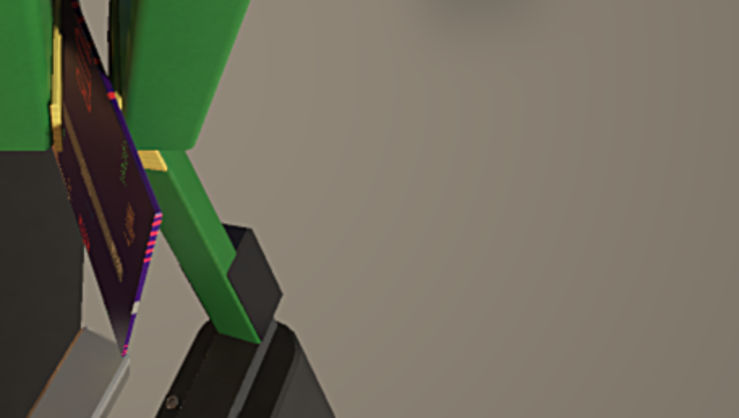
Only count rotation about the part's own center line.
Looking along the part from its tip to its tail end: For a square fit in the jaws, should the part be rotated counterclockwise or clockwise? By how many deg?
Counterclockwise, 18°
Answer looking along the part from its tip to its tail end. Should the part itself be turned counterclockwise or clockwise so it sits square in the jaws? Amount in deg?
Counterclockwise, 18°
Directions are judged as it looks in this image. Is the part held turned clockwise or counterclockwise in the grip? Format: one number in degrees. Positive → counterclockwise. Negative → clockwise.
18
